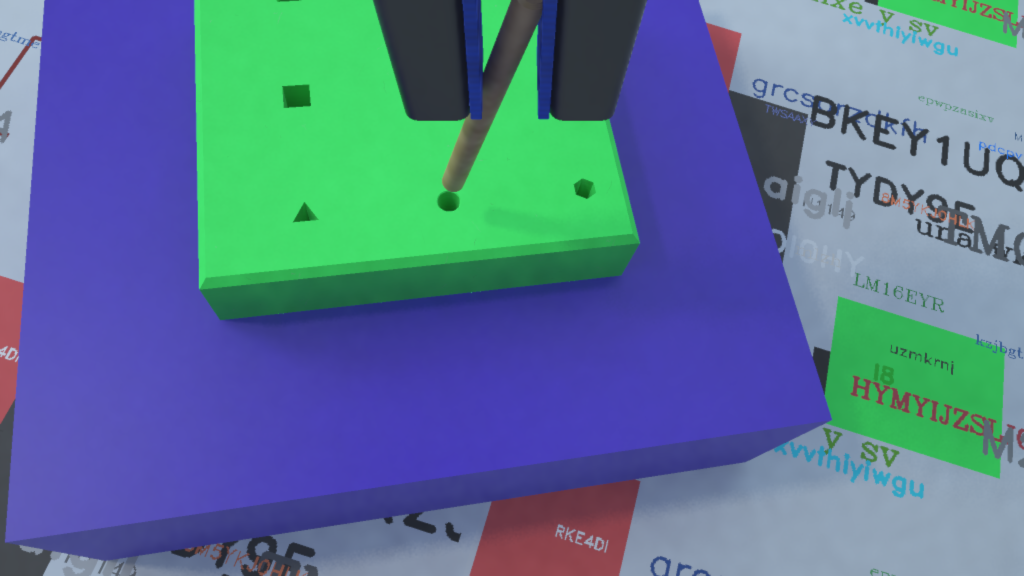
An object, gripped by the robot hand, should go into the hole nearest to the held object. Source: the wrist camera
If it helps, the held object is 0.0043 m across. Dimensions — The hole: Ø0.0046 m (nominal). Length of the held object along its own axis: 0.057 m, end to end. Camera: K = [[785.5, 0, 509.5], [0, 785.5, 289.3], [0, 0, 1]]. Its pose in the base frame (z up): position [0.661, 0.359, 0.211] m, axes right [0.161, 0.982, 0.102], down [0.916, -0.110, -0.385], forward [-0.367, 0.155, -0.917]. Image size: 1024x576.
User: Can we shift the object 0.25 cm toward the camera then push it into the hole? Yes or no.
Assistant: No. That move goes the wrong way. Swing the object's tail end 8° left and 6° away from the camera, pivoting on its tip. Move the object 0.25 cm away from the camera. Then guide it straight in.

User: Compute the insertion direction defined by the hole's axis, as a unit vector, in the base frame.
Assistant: [0.00, 0.00, -1.00]

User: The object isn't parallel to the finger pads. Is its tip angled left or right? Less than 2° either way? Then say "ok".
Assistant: left

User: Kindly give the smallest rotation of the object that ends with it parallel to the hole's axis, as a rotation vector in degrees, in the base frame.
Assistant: [7, -7, 0]

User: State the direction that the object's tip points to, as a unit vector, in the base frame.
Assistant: [-0.12, -0.12, -0.99]

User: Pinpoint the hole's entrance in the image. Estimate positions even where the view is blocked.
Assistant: [448, 201]

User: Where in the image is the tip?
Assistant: [452, 182]

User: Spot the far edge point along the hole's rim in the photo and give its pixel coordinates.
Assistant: [449, 191]

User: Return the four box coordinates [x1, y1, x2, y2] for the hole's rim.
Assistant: [437, 191, 460, 211]

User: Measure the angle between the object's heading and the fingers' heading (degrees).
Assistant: 17°

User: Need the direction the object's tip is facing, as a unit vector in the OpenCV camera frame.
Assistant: [-0.24, 0.28, 0.93]

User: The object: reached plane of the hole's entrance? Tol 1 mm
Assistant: no

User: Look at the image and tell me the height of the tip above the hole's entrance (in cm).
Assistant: 1.18 cm

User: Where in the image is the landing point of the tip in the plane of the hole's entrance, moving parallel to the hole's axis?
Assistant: [450, 212]
